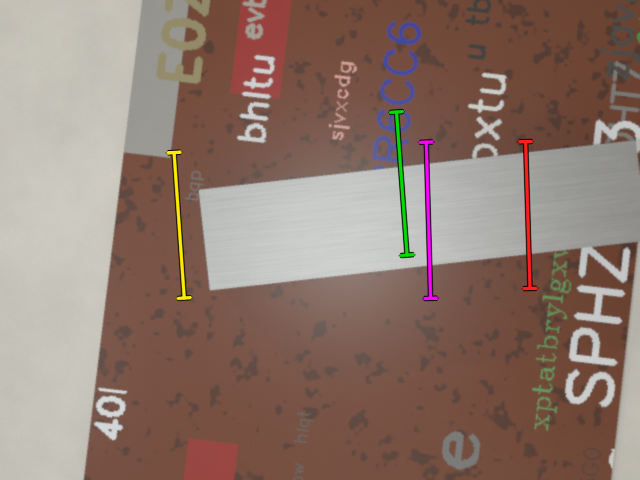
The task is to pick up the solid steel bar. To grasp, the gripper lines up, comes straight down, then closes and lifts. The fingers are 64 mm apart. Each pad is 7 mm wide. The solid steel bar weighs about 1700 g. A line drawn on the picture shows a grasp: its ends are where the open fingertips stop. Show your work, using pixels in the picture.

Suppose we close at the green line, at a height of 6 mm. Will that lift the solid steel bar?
Open fingertips: (396, 112) and (407, 255)
Way in: a finger hits the solid steel bar at (405, 257).
Answer: No
